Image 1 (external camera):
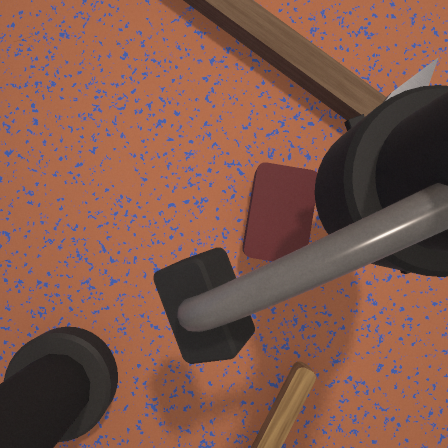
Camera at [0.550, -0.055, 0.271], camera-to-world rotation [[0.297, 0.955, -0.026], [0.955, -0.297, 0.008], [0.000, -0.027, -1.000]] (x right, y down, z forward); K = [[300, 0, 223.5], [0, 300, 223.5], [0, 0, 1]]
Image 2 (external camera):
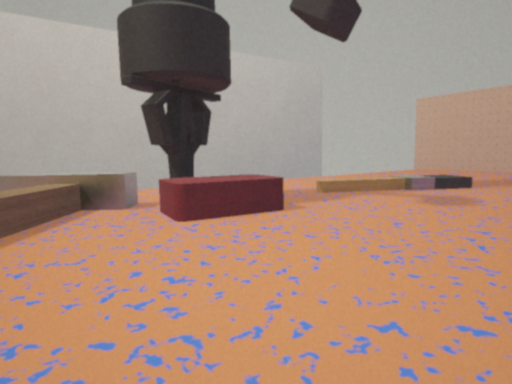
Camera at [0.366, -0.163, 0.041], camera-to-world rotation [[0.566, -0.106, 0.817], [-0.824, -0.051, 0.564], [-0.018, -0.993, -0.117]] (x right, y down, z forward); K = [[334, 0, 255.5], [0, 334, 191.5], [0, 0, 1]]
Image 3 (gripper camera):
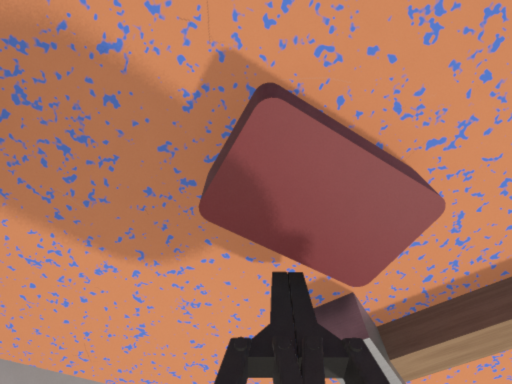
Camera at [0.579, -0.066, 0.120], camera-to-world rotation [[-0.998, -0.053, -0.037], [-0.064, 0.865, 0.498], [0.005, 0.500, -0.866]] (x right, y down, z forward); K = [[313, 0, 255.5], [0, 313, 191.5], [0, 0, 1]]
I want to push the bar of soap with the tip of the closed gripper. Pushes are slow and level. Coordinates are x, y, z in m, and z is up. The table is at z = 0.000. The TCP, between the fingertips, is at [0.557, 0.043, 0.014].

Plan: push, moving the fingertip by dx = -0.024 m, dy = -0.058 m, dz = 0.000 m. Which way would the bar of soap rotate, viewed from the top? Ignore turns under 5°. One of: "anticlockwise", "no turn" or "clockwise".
anticlockwise

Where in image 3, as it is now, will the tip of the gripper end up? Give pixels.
[365, 174]

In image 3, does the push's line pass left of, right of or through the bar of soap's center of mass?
Right of it
